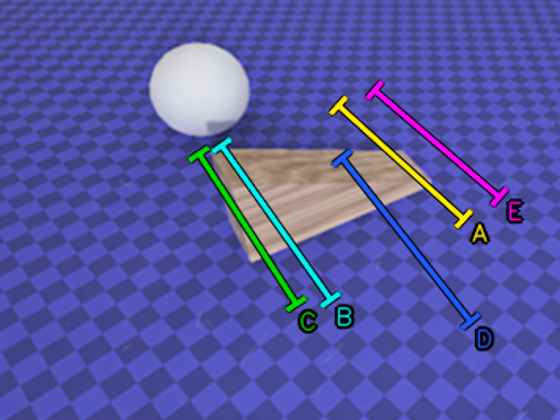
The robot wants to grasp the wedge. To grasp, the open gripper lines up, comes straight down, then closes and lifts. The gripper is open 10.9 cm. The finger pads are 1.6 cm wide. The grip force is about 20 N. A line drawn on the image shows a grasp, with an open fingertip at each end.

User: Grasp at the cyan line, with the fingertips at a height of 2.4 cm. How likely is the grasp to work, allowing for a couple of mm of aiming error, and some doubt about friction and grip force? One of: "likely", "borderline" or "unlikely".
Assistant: likely
